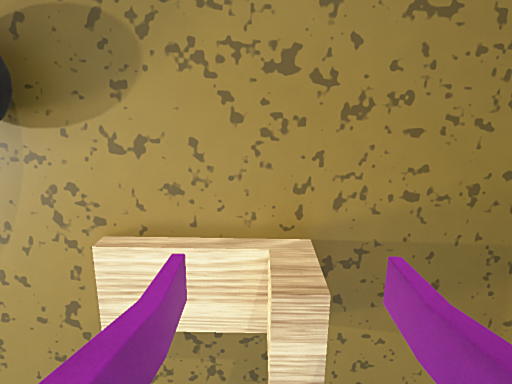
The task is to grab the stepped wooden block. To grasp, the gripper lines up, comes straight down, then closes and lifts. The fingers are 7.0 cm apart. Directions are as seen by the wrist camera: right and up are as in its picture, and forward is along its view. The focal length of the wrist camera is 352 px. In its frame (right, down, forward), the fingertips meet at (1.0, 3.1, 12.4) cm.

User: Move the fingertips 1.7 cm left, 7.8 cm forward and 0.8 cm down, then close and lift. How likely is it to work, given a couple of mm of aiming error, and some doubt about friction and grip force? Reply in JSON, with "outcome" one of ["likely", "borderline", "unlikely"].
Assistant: {"outcome": "unlikely"}
